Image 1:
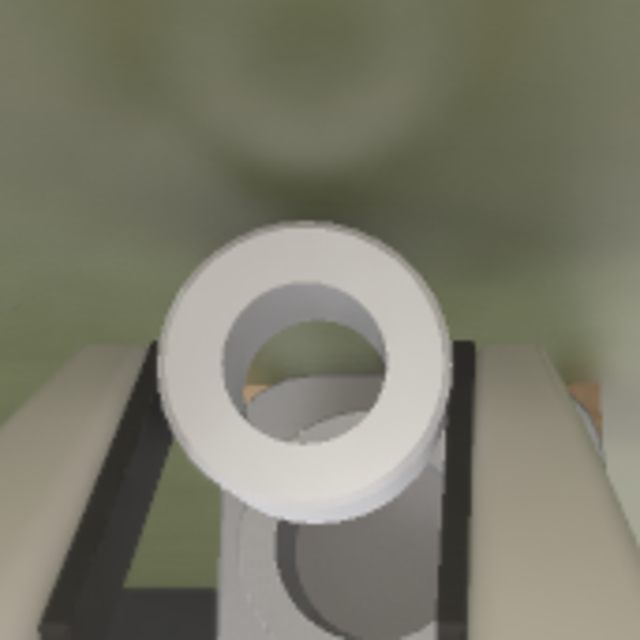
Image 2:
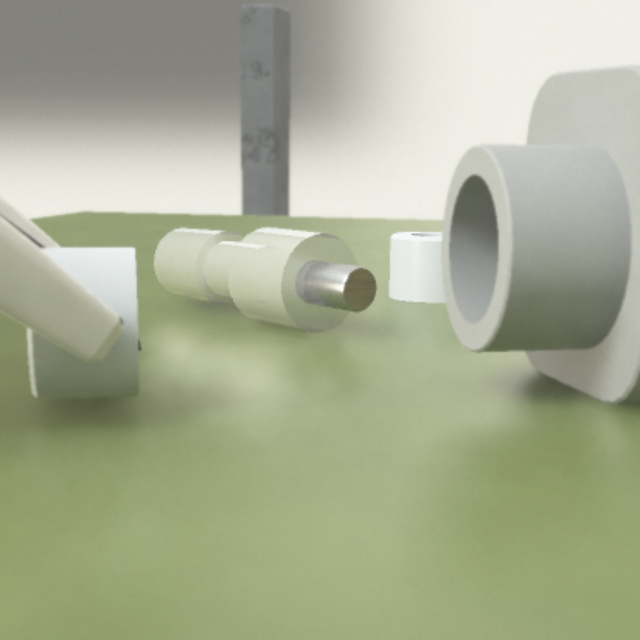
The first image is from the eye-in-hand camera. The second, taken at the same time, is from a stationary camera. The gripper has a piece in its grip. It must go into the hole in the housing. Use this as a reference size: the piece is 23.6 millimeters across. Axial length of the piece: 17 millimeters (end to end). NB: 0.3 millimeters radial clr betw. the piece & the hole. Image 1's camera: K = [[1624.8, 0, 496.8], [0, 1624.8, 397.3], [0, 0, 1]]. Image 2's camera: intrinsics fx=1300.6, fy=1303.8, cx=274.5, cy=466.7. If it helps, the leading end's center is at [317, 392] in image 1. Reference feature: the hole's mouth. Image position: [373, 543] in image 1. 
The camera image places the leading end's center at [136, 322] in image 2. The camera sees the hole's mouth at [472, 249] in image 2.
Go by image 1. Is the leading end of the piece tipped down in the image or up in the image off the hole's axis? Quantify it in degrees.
0 degrees
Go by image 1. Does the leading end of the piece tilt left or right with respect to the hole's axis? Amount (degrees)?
Left, 4 degrees
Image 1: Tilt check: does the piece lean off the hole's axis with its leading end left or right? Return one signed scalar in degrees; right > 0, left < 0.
-4
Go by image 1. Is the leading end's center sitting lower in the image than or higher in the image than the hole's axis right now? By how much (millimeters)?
Higher, 10.7 mm
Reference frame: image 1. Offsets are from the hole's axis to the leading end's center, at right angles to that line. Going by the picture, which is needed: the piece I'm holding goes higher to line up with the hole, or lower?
lower
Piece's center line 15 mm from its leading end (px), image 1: [305, 365]
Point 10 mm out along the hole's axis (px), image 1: [365, 539]
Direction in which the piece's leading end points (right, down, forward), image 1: [-0.05, 0.14, 0.99]
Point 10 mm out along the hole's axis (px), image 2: [414, 250]
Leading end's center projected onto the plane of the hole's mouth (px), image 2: [469, 314]
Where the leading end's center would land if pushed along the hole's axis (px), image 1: [375, 456]
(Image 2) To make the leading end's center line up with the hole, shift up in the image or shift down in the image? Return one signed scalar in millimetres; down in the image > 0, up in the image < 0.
-10.6
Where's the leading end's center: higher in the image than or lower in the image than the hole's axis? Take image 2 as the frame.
Lower
